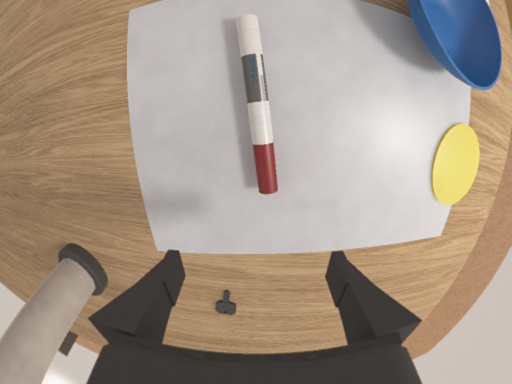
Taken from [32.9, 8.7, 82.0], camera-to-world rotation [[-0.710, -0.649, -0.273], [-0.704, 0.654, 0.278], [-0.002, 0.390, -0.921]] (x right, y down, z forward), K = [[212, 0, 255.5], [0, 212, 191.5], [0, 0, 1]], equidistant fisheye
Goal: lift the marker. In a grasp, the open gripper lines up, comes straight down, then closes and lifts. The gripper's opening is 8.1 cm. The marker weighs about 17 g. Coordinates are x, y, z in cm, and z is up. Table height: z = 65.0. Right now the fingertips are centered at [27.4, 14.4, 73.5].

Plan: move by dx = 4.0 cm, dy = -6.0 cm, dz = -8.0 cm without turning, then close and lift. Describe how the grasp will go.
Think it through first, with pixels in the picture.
Open fingertips: [221, 118] and [324, 121]
Their height above the table: 0.5 cm
Way in: clear.
The fingers overlap it by 1.1 cm from their tips.
Width at the pads: 1.8 cm
Once gripped, the pads press on it head-on.
Weight: about 17 g
Center of mass: [258, 104], 1.1 cm horizontally from the middle of where it's gripped
The pads can hold that.
Answer: It's held firmly, and lifts cleanly.

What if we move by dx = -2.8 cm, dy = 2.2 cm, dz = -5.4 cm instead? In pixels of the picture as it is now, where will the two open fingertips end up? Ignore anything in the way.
[212, 252] and [307, 253]

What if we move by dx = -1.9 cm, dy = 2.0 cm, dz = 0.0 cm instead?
[190, 294] and [317, 295]

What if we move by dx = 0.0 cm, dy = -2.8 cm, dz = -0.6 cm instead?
[215, 229] and [363, 227]

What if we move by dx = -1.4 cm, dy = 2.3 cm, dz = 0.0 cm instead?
[182, 292] and [309, 295]
